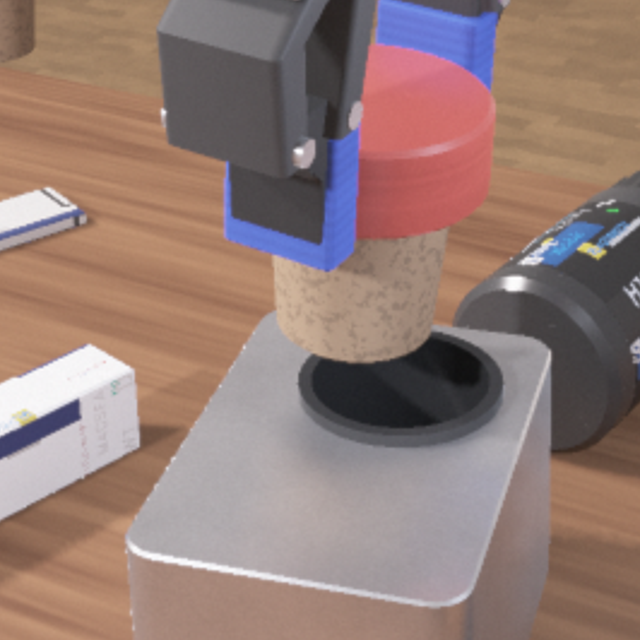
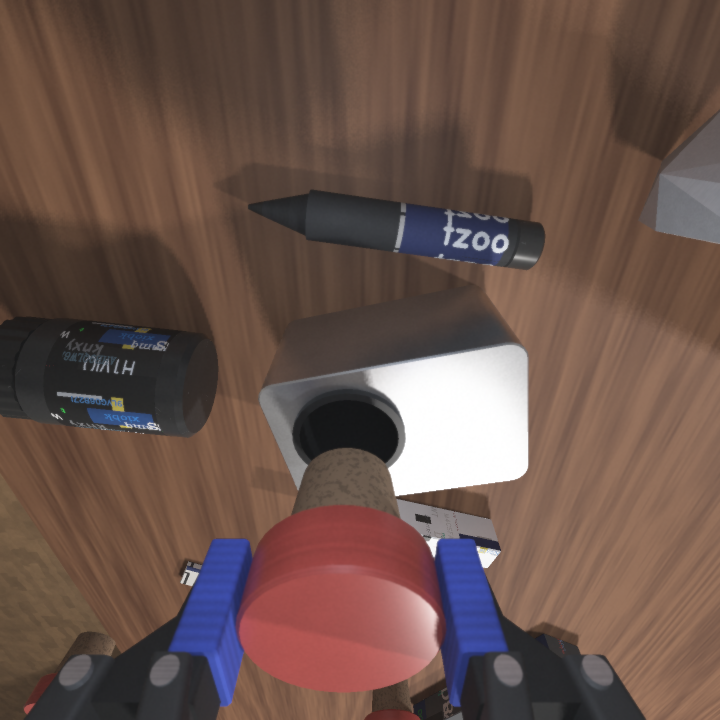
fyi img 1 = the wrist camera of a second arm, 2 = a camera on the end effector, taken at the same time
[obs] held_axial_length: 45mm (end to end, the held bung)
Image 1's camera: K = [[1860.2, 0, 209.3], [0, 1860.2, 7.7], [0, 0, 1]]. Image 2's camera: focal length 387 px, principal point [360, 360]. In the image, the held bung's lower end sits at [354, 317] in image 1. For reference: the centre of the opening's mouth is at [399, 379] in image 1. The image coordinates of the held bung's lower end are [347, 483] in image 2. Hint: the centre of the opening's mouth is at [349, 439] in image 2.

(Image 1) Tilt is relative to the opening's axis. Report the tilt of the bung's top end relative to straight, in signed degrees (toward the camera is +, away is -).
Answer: +3.2°
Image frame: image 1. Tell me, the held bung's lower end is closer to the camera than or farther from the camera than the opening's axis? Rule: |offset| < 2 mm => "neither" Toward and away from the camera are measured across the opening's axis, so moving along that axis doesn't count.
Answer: farther
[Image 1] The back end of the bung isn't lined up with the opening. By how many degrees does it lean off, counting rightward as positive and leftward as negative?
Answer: +4.0°
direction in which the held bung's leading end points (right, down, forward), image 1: [-0.01, 0.92, 0.39]
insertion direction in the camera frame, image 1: [0.05, 0.94, 0.34]
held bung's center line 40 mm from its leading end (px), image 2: [342, 616]
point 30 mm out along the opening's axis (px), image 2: [344, 520]
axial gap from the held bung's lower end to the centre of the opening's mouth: 10.0 mm
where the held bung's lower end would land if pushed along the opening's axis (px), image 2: [348, 460]
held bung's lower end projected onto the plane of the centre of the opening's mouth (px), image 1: [355, 366]
